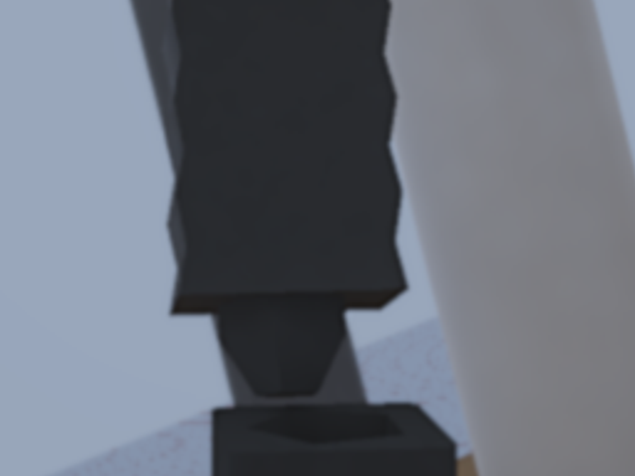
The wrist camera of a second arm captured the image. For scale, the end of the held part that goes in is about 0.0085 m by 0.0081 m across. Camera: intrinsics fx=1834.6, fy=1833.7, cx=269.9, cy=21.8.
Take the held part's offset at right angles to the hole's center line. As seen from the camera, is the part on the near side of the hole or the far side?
far

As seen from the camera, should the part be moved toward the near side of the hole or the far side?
near

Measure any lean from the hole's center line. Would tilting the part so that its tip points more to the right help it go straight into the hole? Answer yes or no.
no

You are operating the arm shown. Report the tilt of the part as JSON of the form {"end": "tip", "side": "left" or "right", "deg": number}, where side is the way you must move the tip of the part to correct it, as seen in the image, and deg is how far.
{"end": "tip", "side": "left", "deg": 3}

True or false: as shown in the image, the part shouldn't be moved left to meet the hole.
True

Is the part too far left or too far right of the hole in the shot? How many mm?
Left, 2.6 mm

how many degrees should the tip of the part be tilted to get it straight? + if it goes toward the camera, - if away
-16°

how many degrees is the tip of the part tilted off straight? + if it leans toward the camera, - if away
+16°

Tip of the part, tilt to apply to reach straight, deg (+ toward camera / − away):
-16°
